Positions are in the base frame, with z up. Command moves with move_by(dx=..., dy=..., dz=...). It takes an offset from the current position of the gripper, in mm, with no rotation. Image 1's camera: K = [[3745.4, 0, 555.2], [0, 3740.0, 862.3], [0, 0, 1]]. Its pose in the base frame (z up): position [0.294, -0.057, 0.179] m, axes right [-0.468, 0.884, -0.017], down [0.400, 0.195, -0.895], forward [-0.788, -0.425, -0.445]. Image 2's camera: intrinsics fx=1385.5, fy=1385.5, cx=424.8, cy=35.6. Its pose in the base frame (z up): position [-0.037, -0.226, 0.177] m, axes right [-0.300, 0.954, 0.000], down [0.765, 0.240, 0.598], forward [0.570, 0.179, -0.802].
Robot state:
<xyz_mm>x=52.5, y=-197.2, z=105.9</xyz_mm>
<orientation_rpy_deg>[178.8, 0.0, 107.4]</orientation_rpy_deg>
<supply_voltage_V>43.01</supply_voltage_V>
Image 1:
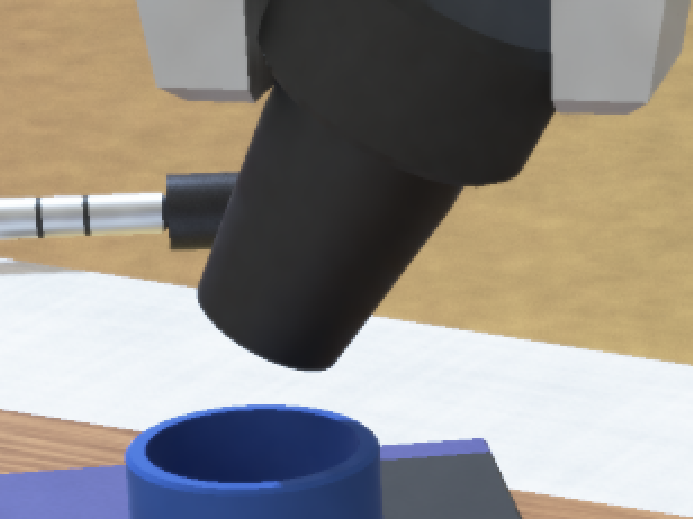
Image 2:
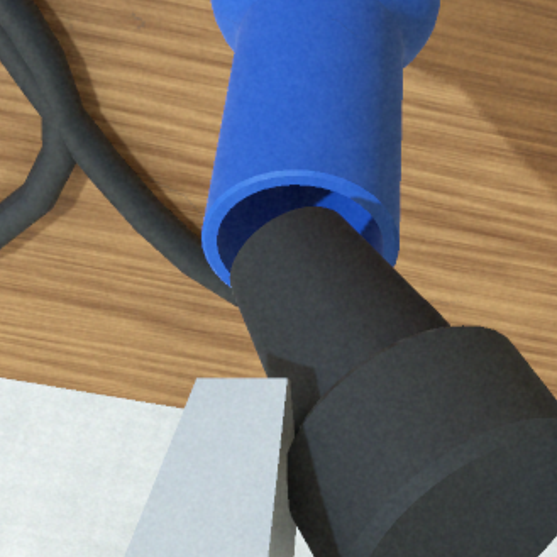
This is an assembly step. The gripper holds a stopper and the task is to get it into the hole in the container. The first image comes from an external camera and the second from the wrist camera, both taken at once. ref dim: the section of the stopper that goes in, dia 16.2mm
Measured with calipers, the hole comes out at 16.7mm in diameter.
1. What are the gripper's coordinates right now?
x=52.5, y=-197.2, z=105.9

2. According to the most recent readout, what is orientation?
[178.8, 0.0, 107.4]

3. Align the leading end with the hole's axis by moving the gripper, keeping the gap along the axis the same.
move_by(dx=6.0, dy=1.9, dz=0.0)
